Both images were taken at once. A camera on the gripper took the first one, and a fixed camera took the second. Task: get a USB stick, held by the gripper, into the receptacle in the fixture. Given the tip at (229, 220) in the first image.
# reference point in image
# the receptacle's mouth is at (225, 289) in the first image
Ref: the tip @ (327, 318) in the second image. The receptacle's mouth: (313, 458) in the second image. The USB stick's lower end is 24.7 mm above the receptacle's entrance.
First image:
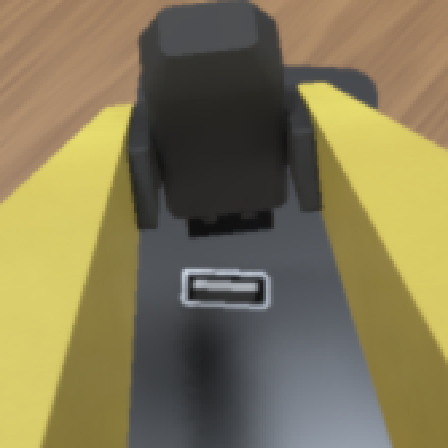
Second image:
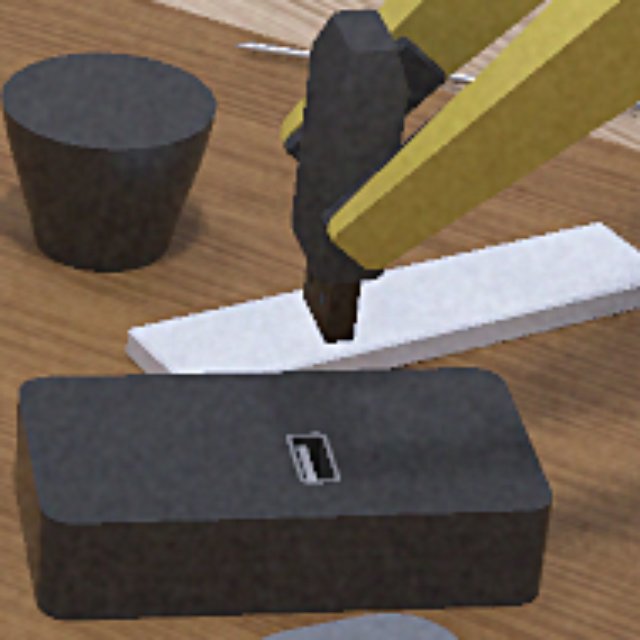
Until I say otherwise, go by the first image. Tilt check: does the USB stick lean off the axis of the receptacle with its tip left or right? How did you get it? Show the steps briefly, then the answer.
Tip at (229, 220)
30 mm back along its center line: (217, 113)
If it were straight, that would be at (246, 114)
The difference has a component of 28.8 px left
At about 8.21 px/mm, that's 28.8 / 8.21 = 3.5 mm
Its tail end leans asin(3.5 / 30) = 7° that way, so its tip points right
So: Right

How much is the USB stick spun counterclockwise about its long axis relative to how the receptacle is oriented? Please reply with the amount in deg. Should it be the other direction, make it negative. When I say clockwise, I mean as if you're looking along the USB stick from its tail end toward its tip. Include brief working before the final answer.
Across its tip, its midline runs from (187, 225) to (272, 215)
Matched to the receptacle, that would run from (187, 220) to (272, 220)
So it's rolled about 7° counterclockwise
So: 7
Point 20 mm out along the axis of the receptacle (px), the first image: (234, 235)
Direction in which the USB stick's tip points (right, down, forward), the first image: [0.10, 0.54, 0.84]
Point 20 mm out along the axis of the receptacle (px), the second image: (324, 343)
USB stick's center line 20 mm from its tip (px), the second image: (342, 206)
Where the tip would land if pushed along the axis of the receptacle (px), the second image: (314, 461)
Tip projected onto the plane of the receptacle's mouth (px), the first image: (219, 288)

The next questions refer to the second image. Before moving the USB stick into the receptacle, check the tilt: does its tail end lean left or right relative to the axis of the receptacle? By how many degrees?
1 degree right

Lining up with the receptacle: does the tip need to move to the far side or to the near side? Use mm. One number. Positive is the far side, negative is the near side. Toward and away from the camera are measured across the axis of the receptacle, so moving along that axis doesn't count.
1.0

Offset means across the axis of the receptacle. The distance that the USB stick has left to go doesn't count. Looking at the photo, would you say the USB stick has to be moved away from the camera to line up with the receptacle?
Yes
